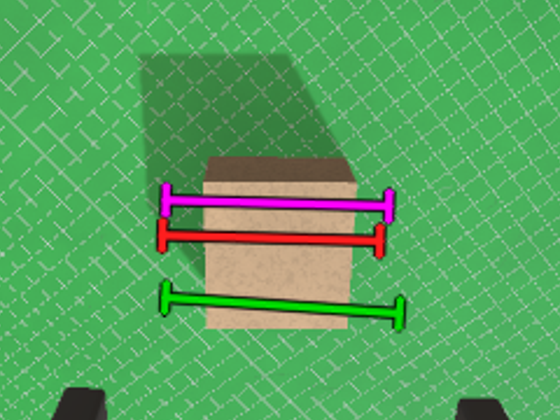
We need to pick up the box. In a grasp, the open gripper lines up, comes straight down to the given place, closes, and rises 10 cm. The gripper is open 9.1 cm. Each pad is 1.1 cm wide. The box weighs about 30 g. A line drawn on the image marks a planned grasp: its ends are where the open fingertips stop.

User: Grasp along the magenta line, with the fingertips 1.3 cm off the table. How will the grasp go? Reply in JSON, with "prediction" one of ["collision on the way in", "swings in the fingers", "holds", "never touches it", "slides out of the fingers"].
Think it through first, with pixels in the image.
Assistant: Open fingertips: [166, 200] and [388, 206]
Way in: clear.
The fingers overlap it by 2.0 cm from their tips.
Width at the pads: 5.6 cm
Once gripped, the pads press on it head-on.
Weight: about 30 g
Center of mass: [277, 241], 1.6 cm horizontally from the middle of where it's gripped
The pads can hold that.
Answer: {"prediction": "holds"}
